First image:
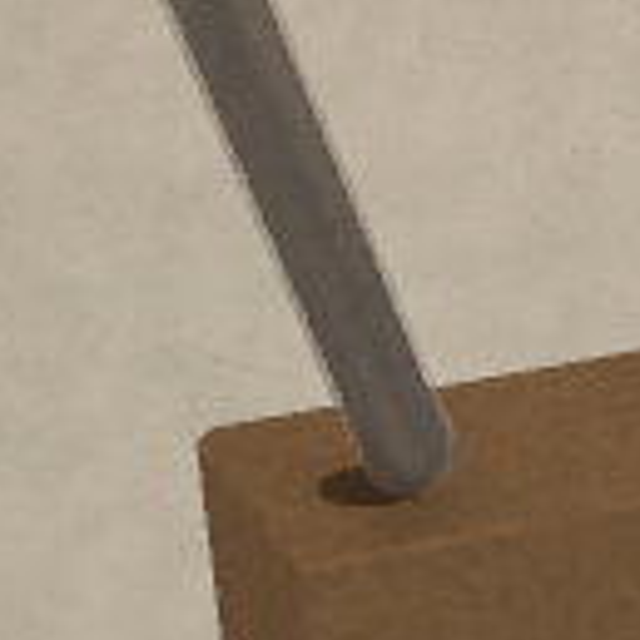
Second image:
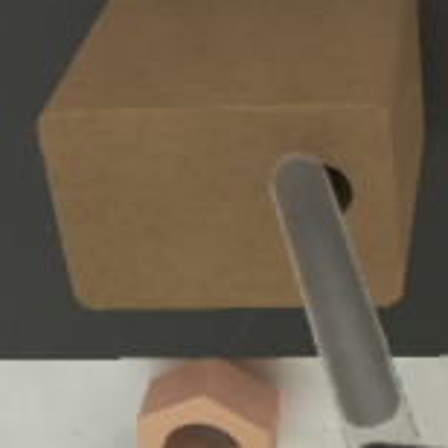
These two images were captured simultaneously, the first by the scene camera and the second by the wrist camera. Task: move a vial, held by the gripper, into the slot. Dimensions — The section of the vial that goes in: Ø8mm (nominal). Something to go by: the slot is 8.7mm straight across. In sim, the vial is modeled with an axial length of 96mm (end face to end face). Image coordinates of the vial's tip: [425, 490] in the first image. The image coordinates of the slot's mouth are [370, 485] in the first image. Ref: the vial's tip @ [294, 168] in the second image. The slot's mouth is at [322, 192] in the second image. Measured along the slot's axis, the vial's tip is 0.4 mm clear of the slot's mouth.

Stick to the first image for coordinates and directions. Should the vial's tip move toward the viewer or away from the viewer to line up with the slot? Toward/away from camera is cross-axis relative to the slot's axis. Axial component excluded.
away

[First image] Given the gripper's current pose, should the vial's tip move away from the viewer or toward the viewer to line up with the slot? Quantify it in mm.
2.9 mm away

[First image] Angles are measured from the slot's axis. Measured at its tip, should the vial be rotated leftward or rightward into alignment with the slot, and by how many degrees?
Leftward, 17°

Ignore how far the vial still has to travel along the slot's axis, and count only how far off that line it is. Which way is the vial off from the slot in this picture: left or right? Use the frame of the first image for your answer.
right

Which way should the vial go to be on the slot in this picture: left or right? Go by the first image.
left
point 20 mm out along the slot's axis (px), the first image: [347, 248]
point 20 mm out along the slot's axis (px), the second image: [304, 267]
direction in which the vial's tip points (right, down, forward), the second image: [-0.20, -0.63, 0.75]
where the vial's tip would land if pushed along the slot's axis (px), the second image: [294, 166]
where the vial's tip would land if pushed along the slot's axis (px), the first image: [425, 495]
